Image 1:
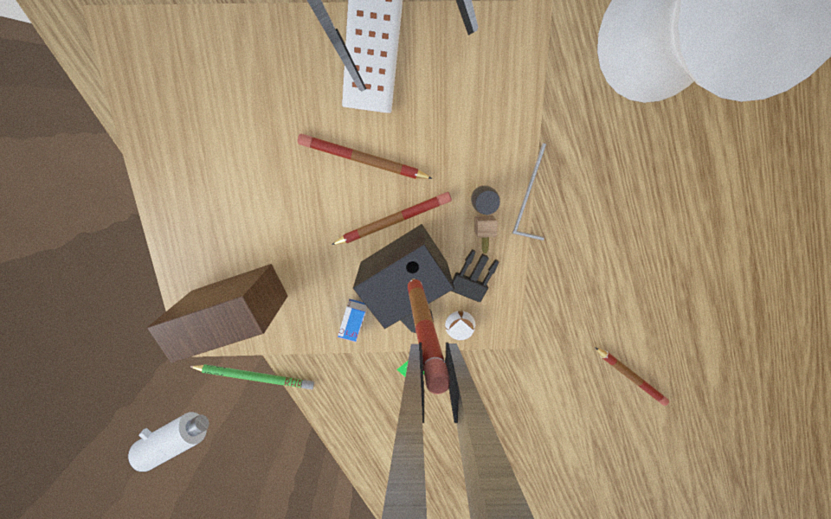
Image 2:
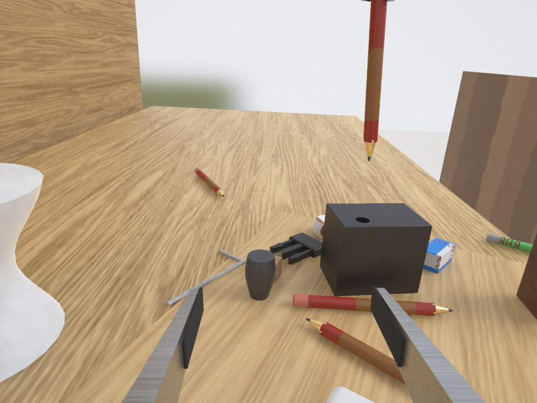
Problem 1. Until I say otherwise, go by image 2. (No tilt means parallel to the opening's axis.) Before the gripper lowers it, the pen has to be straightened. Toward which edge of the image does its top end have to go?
Right

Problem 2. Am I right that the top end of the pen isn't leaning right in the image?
Yes

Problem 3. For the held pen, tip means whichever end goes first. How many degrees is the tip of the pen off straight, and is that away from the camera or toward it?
4°, away from the camera

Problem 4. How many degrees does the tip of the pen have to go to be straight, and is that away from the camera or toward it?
4°, toward the camera

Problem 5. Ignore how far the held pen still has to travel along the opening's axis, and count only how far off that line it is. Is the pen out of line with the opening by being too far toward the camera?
Yes

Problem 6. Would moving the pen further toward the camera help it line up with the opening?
No

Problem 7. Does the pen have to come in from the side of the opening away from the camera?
No

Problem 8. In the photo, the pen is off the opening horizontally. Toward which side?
The left side

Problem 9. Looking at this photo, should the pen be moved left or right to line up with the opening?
It should be moved right.
